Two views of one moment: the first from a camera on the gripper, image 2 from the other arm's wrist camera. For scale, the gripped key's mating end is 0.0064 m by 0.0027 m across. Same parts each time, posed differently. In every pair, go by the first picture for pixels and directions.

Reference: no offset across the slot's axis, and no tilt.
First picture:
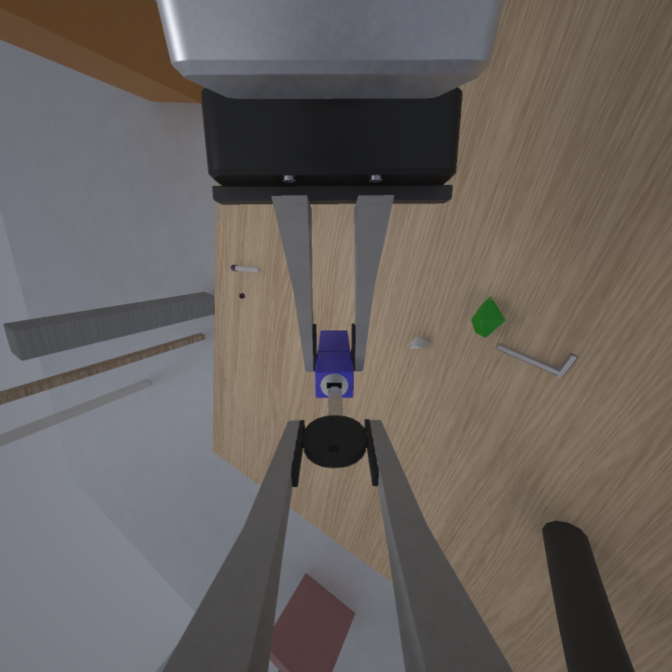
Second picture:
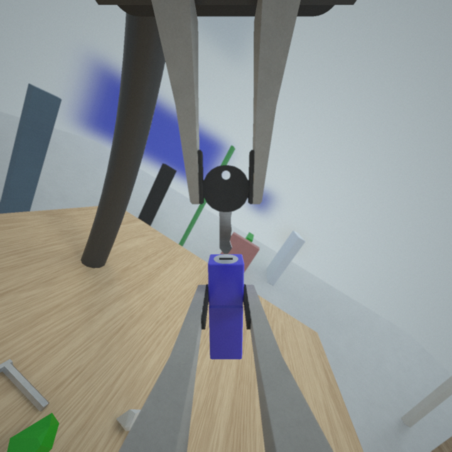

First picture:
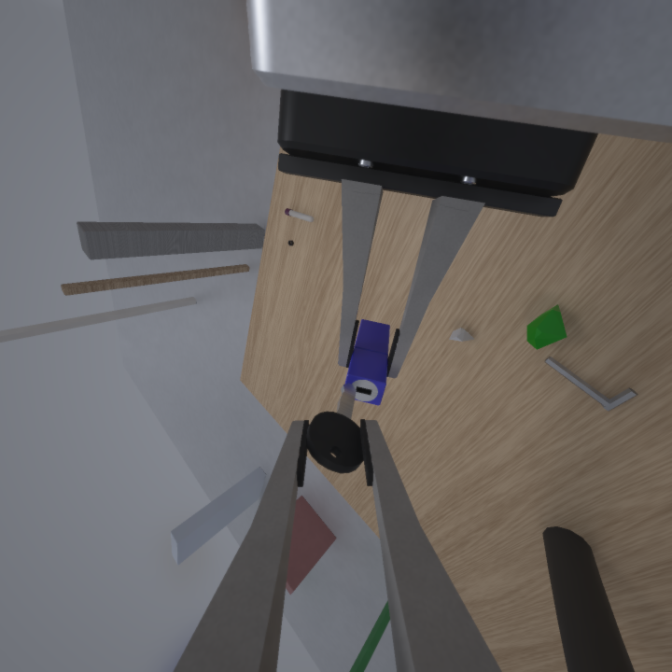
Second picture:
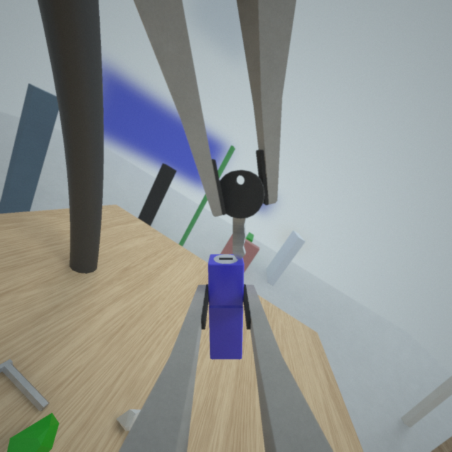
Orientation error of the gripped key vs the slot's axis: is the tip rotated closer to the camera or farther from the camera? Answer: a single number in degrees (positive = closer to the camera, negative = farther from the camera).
-4

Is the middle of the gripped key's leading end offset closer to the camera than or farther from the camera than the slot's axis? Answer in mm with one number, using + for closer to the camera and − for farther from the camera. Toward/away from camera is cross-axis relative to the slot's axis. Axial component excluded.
2

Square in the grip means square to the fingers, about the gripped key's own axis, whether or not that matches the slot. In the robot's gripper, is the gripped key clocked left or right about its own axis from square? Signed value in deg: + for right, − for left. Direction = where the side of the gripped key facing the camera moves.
24
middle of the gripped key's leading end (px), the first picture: (349, 385)
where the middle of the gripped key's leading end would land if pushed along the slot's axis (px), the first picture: (349, 384)

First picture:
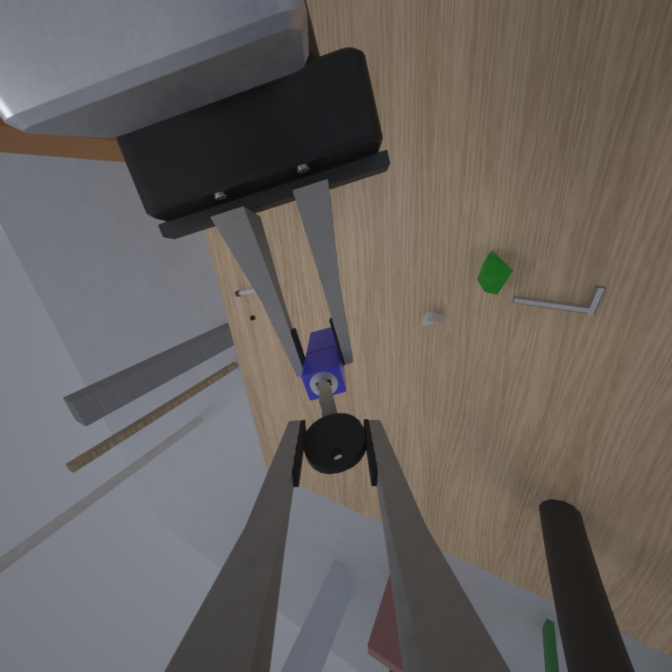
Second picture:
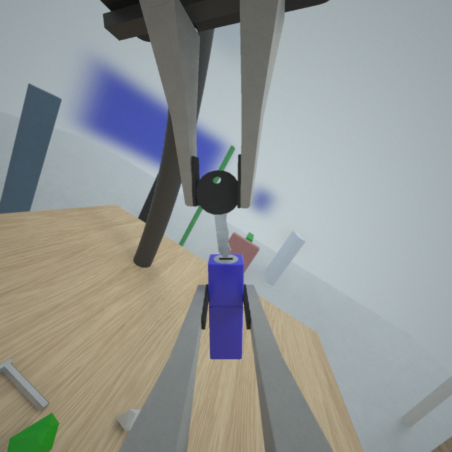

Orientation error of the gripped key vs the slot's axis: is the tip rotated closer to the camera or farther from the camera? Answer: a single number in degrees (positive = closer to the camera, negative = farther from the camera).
8

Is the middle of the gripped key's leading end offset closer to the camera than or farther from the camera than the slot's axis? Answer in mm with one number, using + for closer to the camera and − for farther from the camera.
2

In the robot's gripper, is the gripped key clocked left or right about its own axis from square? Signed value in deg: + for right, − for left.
-13
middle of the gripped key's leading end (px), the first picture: (322, 382)
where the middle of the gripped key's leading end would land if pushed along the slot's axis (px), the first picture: (322, 380)

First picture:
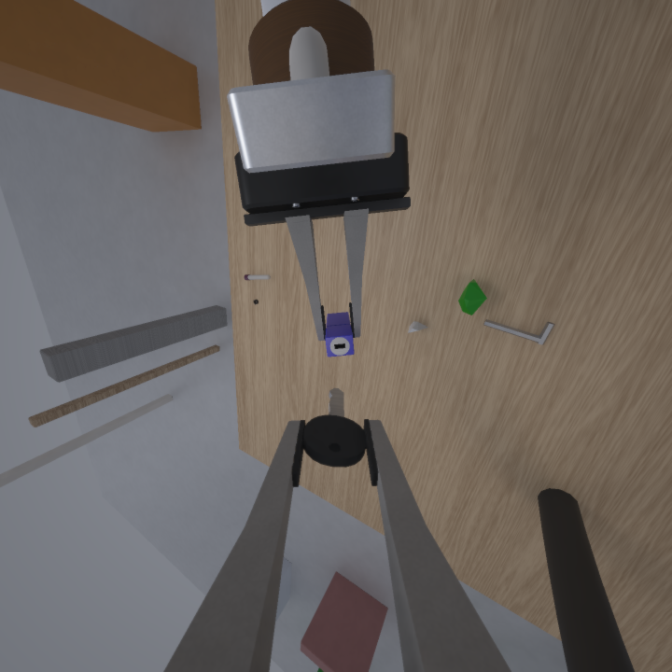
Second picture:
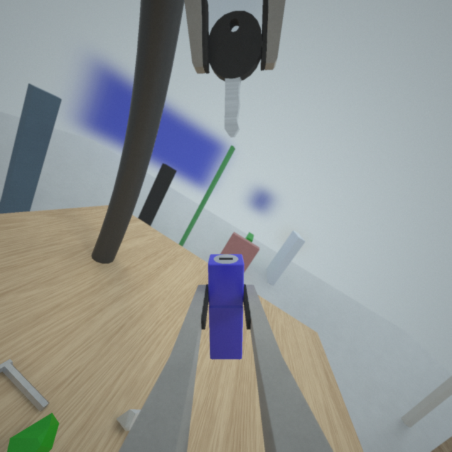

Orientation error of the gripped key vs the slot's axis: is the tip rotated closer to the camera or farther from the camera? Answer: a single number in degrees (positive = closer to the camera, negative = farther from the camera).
-1

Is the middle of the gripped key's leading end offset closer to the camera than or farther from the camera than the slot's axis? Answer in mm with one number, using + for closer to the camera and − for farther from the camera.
2

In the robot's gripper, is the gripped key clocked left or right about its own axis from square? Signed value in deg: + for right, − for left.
9
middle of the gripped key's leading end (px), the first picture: (336, 390)
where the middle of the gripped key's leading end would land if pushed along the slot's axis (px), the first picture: (335, 343)
